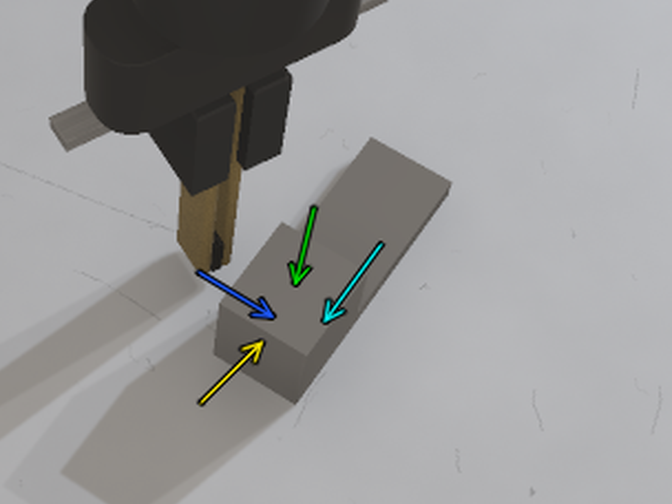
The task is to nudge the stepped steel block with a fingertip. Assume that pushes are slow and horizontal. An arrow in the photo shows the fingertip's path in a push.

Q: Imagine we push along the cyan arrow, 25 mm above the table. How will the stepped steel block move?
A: It slides, and turns clockwise by about 25° (seen from above).
